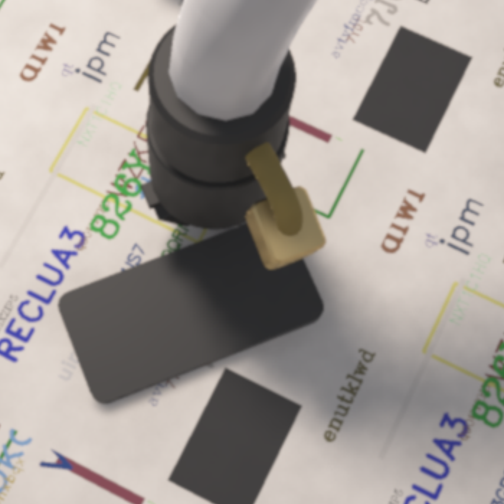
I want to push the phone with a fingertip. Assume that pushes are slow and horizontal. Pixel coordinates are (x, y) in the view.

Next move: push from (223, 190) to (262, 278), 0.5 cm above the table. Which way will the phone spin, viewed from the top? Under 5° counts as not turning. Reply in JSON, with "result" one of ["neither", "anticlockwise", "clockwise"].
{"result": "clockwise"}
